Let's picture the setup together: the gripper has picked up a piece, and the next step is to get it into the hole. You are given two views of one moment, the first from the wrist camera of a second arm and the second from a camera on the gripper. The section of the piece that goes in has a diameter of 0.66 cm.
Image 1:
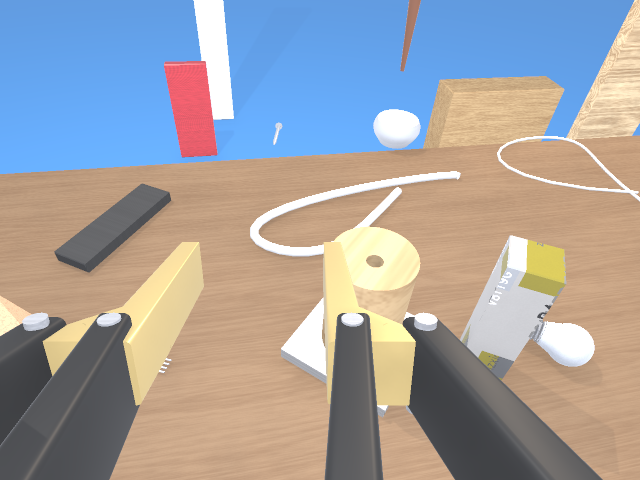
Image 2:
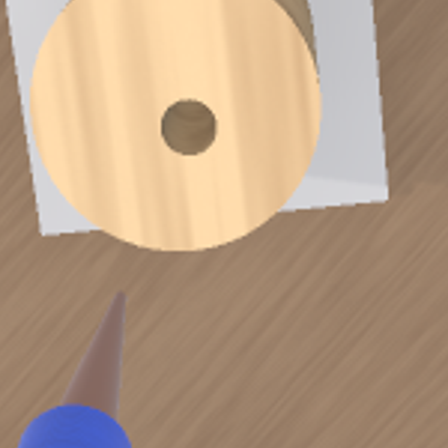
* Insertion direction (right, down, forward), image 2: [0.00, -0.38, 0.93]
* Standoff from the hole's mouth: 89 mm
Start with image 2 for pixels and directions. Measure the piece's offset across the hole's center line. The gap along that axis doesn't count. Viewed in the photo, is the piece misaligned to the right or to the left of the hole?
Left
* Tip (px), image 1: (402, 70)
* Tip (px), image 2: (120, 297)
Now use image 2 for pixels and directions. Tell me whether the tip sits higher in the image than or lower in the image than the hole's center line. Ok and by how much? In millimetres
Lower, 1 mm
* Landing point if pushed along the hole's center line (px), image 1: (367, 258)
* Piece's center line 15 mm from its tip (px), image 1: (411, 21)
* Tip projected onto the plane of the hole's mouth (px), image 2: (165, 133)
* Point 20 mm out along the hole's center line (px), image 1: (381, 229)
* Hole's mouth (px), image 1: (375, 261)
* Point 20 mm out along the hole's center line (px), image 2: (182, 155)
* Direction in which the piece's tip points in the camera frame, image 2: [0.00, -0.38, 0.93]
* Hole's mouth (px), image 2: (188, 127)
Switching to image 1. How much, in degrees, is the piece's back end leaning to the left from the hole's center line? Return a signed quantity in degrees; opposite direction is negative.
0
